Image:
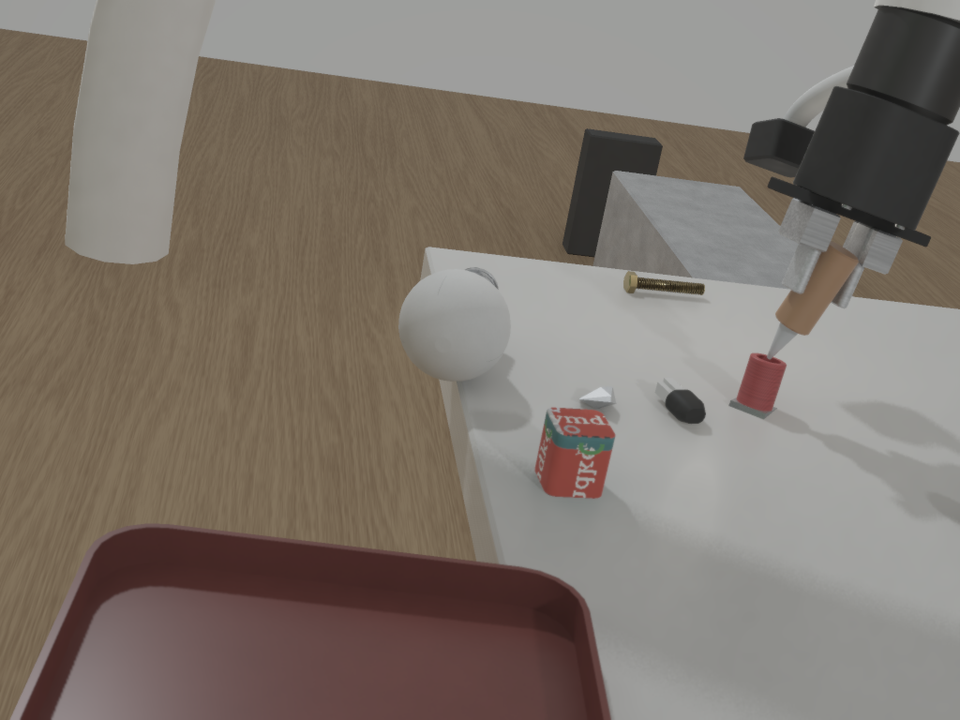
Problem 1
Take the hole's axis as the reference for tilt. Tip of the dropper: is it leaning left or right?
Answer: Left.
